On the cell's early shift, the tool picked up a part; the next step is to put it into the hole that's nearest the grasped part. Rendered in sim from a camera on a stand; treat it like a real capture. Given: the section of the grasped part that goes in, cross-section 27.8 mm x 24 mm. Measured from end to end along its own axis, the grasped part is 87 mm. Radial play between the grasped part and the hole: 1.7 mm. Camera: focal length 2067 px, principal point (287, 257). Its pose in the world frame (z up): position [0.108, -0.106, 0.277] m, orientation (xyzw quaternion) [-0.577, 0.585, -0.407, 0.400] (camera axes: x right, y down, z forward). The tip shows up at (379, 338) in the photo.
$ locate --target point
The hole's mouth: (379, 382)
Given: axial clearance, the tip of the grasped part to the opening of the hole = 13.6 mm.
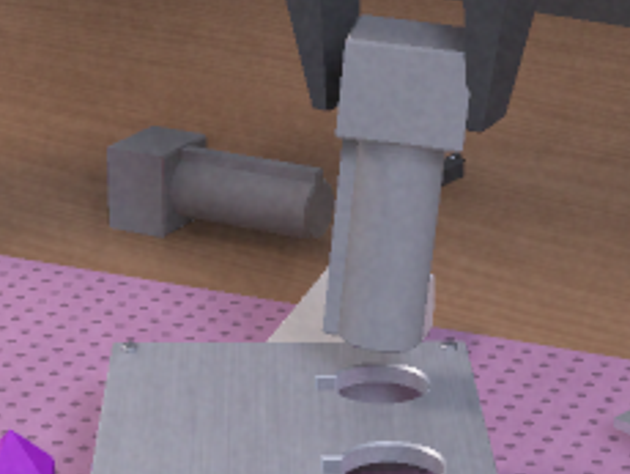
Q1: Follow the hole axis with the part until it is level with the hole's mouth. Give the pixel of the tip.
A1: (378, 383)
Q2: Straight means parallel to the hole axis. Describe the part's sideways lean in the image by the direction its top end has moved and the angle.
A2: Right, 5°
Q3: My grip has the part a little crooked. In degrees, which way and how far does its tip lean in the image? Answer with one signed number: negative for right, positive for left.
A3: 5°
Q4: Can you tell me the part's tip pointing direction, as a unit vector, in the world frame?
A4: [-0.03, 0.09, -1.00]
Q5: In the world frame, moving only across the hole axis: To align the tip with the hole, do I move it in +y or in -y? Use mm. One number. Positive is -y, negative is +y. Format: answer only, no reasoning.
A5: 0.5
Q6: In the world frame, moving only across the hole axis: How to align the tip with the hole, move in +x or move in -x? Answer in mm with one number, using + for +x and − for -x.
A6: 0.5
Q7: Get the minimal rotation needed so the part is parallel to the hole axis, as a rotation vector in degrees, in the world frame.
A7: [-5, -2, 0]
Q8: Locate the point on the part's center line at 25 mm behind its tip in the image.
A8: (388, 254)
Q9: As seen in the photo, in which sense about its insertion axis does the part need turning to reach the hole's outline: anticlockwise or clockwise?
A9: anticlockwise
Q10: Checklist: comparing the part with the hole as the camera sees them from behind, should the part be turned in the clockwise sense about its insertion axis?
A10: No
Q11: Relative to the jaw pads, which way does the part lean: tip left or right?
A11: left
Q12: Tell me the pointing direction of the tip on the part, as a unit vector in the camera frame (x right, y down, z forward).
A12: [-0.09, 0.94, 0.32]
